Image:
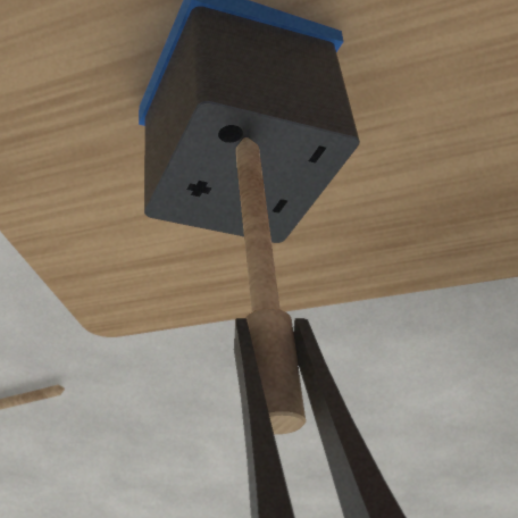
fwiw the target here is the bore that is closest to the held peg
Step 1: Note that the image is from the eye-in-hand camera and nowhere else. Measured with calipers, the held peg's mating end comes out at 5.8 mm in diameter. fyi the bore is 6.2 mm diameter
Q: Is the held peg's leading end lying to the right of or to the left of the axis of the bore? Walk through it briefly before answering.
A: Tip at [246, 139], bore at [230, 134]
Gap along the axis ≈ 0.2 mm
Pushed straight in, it lands at [246, 139]
Its miss has a component of 14.8 px right
Scale that way ≈ 4.08 px/mm
Offset = 14.8 / 4.08 = 3.6 mm
Answer: right

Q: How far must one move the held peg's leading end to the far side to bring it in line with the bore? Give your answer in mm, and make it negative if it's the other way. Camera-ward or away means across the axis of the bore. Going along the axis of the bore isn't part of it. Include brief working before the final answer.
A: Tip at [246, 139], bore at [230, 134]
Gap along the axis ≈ 0.2 mm
Pushed straight in, it lands at [246, 139]
Its miss has a component of 7.2 px to the far side
Scale that way ≈ 2.86 px/mm
Offset = 7.2 / 2.86 = 2.5 mm
Answer: -2.5

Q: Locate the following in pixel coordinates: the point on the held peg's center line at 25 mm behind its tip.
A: [255, 218]

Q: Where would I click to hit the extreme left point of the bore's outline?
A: [218, 135]

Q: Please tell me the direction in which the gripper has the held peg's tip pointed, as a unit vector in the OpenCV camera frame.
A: [0.01, -0.77, 0.63]

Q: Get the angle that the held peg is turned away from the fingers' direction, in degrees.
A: 27

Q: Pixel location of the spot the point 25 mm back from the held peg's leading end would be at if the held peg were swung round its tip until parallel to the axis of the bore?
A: [255, 218]
